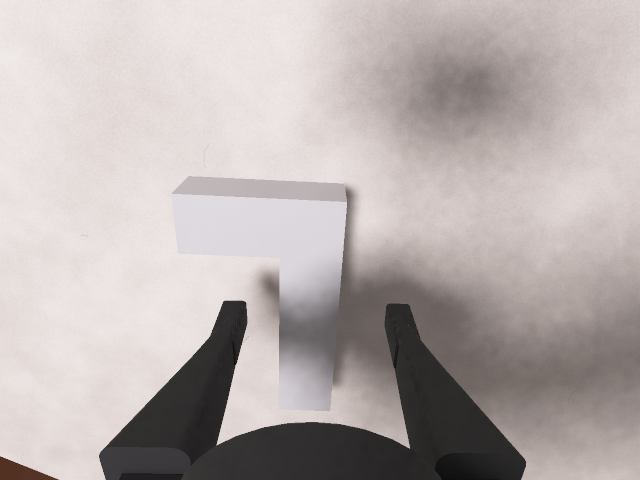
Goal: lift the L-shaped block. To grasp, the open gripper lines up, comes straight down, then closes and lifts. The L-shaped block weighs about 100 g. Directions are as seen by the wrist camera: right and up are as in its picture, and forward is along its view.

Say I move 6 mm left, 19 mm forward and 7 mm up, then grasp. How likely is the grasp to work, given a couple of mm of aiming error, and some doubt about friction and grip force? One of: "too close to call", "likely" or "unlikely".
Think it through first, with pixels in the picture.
Open fingertips: (241, 291) and (365, 293)
Their height above the table: 21 mm
Way in: clear.
The fingers overlap it by 4 mm from their tips.
Width at the pads: 27 mm
Once gripped, the pads press on it head-on.
Weight: about 100 g
Center of mass: (289, 281), 11 mm horizontally from the middle of where it's gripped
The pads can hold that.
Answer: likely
